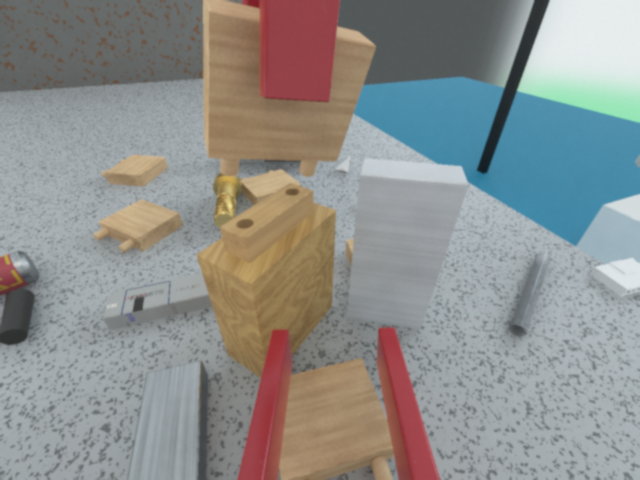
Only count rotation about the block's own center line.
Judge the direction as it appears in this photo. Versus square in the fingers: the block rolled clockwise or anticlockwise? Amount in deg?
2° anticlockwise
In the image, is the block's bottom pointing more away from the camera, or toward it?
away
